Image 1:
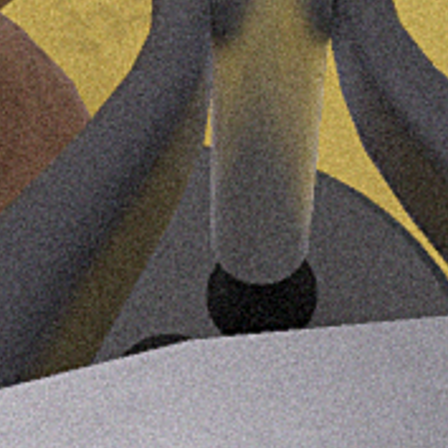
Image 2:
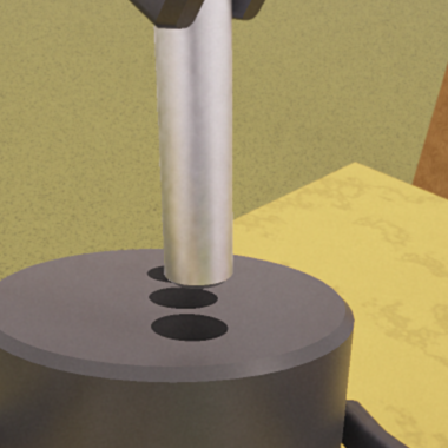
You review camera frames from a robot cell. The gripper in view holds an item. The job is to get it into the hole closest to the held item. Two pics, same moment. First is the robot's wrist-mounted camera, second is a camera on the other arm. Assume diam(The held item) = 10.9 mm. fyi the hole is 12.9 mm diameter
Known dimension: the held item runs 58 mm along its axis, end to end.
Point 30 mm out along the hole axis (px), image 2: (194, 144)
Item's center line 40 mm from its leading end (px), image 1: (269, 45)
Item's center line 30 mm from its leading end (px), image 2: (194, 86)
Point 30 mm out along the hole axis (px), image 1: (240, 168)
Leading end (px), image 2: (198, 278)
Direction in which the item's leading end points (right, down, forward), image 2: [0.06, 0.91, 0.40]
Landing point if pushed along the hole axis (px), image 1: (265, 276)
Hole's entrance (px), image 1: (261, 293)
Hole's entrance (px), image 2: (189, 326)
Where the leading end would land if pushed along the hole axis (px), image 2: (197, 330)

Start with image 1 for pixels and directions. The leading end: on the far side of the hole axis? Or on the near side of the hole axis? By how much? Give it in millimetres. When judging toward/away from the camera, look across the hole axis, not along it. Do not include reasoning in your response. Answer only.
Far side, 2 mm

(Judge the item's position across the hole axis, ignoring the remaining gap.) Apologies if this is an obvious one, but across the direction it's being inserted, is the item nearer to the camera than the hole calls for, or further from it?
further
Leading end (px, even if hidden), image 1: (259, 241)

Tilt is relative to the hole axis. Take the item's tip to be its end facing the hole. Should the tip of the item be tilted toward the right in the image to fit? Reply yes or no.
yes
